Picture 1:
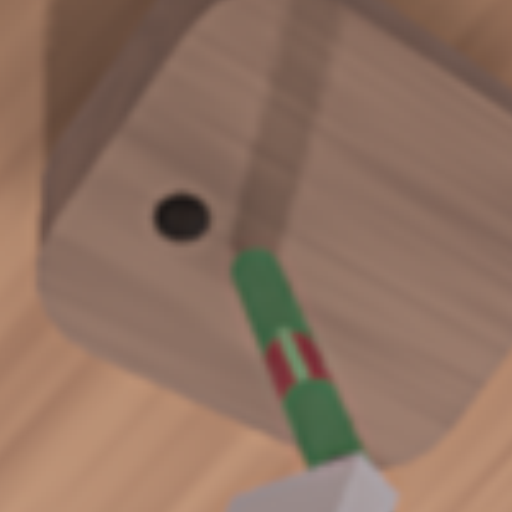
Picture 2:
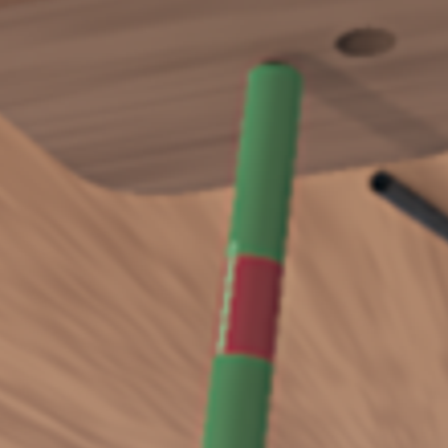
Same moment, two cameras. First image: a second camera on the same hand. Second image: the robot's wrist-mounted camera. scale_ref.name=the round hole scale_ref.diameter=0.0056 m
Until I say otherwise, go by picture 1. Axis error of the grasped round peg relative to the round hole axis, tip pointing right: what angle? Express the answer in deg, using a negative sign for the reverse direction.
-4

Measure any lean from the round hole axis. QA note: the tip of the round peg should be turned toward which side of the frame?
Right

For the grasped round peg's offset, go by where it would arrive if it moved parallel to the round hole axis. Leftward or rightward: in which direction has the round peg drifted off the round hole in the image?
Rightward

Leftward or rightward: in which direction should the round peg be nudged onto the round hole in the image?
Leftward

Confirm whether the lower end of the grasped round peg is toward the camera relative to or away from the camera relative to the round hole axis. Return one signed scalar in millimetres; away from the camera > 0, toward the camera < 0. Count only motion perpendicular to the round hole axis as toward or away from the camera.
6.0

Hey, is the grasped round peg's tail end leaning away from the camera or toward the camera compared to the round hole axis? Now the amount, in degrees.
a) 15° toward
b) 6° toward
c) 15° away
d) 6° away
d

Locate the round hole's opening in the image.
(182, 218)

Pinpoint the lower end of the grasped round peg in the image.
(254, 266)

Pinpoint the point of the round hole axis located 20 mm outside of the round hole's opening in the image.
(194, 293)

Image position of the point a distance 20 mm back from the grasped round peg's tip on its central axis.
(294, 362)

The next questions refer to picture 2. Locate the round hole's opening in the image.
(365, 42)

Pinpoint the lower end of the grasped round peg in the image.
(277, 71)

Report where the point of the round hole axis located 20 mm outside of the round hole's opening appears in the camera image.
(382, 251)

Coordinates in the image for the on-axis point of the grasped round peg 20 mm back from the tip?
(253, 279)

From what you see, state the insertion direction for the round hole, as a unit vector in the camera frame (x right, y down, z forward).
[0.00, -0.87, 0.49]

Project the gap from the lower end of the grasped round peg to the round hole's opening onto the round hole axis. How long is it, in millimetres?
1.6 mm

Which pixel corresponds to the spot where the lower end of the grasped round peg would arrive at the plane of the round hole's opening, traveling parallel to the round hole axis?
(276, 56)

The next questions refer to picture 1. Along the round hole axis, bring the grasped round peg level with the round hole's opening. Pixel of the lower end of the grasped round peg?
(252, 261)

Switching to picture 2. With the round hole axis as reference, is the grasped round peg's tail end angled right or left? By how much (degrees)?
8° left

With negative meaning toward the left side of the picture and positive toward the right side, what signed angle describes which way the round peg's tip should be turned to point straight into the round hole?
-8°
